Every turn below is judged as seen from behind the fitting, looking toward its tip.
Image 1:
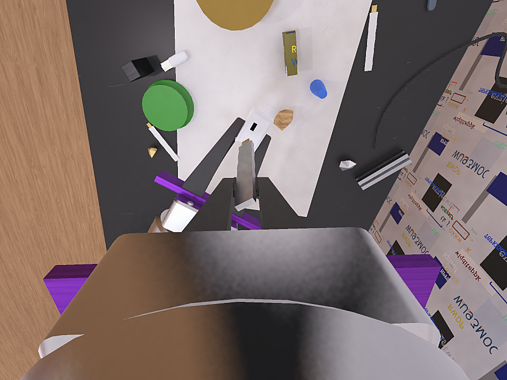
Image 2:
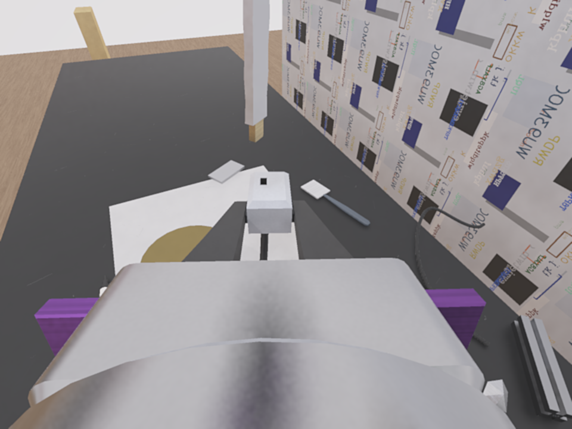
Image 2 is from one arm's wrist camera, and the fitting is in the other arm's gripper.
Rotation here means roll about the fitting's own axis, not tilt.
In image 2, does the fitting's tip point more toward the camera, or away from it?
Away
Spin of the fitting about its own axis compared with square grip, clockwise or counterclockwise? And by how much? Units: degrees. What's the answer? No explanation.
Counterclockwise, 30°
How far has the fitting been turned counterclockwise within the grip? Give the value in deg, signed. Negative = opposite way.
30
